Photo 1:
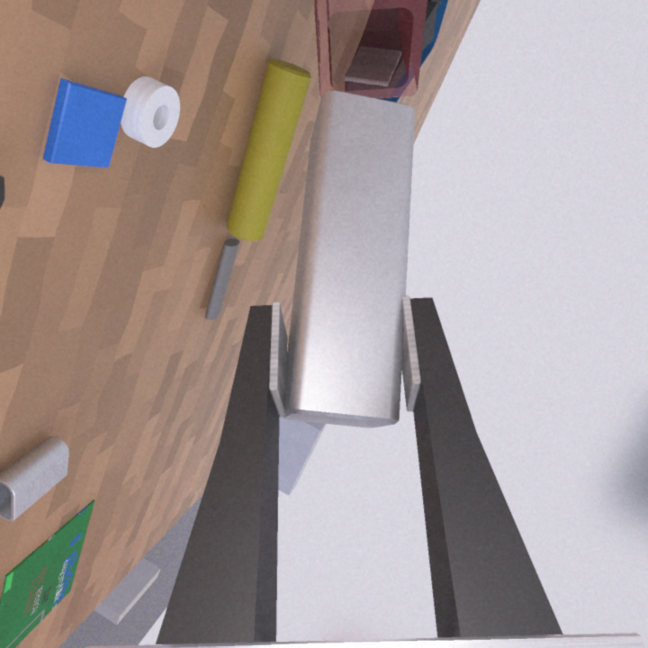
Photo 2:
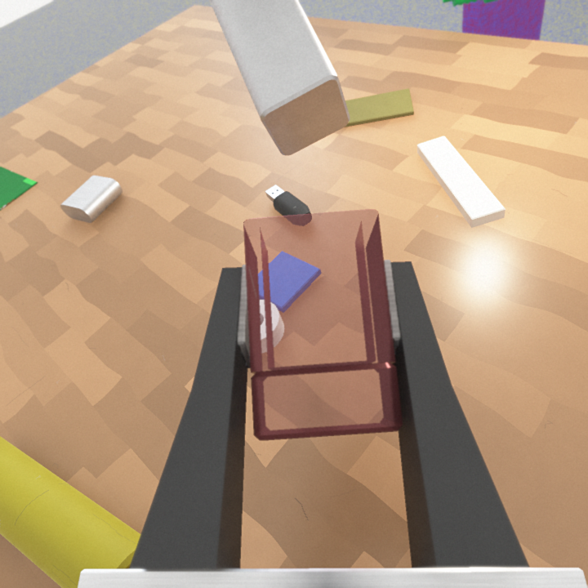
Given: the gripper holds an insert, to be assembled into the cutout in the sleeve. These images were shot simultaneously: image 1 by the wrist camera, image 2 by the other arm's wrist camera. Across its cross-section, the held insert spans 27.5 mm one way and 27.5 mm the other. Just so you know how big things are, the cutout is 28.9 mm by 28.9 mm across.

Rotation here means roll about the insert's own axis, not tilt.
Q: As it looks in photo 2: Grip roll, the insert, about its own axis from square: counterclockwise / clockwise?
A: Counterclockwise
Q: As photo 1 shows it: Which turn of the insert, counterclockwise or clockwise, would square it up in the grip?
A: Counterclockwise
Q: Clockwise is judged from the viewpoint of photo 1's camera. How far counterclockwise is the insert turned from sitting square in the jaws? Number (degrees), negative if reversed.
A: -13
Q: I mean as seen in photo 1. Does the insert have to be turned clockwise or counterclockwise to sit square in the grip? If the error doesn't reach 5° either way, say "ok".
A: Counterclockwise
